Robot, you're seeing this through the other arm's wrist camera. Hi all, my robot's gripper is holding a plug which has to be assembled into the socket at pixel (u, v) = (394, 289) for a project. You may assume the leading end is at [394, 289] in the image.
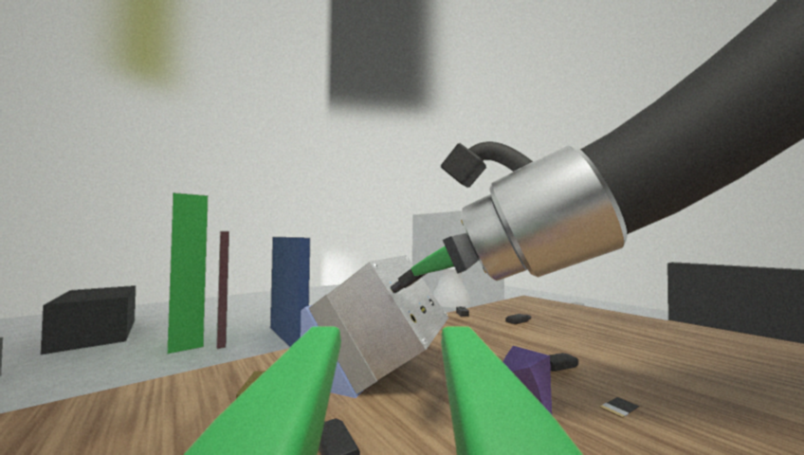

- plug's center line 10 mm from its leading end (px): [403, 282]
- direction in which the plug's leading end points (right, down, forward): [-0.76, 0.60, 0.26]
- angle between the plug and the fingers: 13 degrees
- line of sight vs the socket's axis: 67 degrees
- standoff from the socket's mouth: 5 mm
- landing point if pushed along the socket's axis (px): [390, 292]
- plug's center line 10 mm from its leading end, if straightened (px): [403, 282]

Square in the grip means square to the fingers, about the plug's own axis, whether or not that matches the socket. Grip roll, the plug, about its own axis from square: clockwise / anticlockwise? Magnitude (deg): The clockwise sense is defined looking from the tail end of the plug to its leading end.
0 degrees

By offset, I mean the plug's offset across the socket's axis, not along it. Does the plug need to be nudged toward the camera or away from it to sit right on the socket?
Away from it

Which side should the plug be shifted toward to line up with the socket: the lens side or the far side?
the far side
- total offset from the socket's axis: 11 mm
